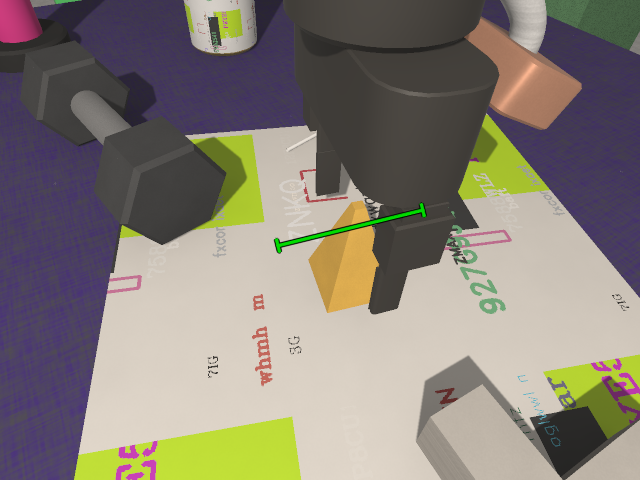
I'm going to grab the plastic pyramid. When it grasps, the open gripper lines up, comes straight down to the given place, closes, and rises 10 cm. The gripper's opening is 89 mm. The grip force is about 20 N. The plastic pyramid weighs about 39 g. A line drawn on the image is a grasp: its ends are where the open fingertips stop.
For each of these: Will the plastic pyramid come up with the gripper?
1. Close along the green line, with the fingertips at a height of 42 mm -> Yes
